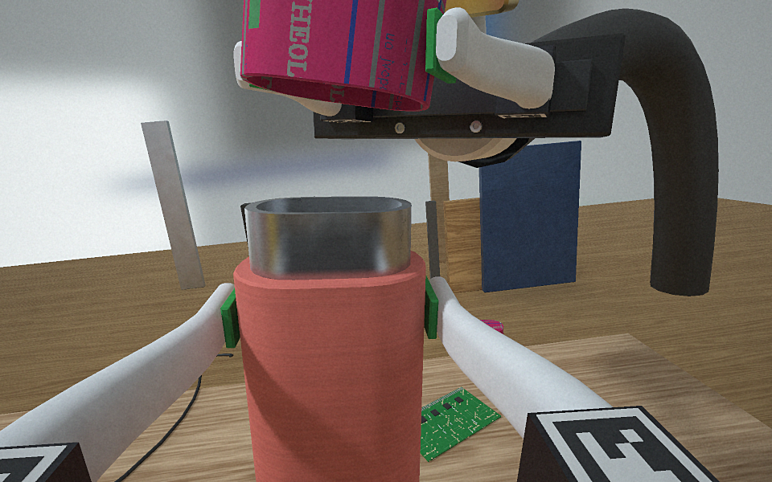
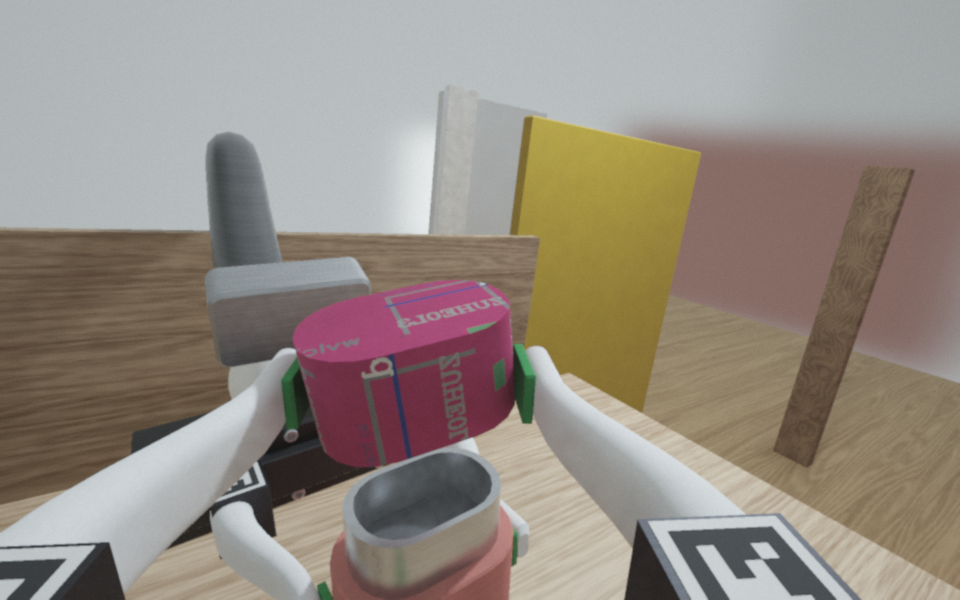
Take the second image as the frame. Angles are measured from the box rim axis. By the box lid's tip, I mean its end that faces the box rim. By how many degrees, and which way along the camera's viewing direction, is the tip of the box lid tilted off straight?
4° away from the camera
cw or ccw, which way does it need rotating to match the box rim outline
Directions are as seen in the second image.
ccw
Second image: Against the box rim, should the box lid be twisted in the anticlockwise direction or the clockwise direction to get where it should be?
anticlockwise
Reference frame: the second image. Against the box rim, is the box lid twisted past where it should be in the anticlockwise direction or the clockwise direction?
clockwise
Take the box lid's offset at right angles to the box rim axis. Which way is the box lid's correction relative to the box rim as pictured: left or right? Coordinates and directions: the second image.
Right
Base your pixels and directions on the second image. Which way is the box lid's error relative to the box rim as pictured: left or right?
Left
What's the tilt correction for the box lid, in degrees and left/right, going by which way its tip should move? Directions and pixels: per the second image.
7° left
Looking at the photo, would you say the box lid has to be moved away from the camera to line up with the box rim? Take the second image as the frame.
Yes
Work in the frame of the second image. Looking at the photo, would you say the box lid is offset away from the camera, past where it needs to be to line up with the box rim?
No
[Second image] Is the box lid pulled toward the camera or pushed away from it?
pulled
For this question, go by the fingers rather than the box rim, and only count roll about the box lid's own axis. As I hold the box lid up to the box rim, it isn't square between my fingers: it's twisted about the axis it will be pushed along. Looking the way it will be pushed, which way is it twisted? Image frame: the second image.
Counterclockwise
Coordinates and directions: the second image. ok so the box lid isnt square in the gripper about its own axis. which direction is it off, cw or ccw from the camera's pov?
ccw
